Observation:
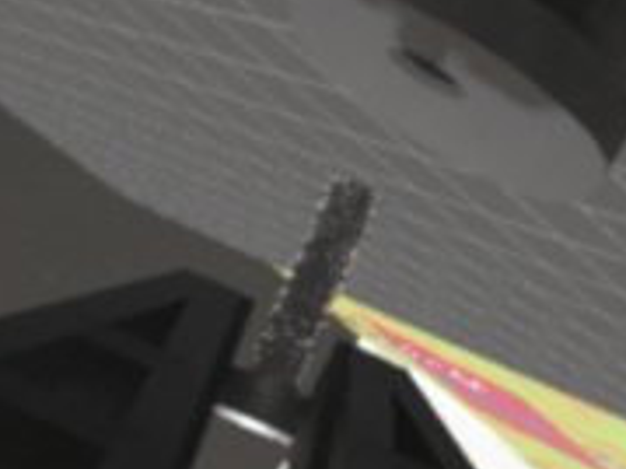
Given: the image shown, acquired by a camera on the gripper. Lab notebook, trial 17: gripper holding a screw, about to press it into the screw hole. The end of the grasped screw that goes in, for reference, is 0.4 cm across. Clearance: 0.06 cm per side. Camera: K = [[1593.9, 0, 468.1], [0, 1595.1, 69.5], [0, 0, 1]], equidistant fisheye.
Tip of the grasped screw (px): [357, 186]
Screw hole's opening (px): [427, 73]
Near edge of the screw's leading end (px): [359, 181]
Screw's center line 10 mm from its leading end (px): [299, 316]
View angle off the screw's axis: 80°
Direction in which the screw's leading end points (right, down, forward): [0.39, -0.88, 0.26]
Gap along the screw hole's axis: 9.6 mm
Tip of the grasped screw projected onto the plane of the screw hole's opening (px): [427, 72]
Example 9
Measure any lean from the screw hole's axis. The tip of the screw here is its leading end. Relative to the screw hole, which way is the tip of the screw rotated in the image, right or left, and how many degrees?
Left, 8 degrees
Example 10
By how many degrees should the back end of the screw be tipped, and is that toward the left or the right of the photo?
8°, toward the left.
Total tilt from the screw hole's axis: 8°
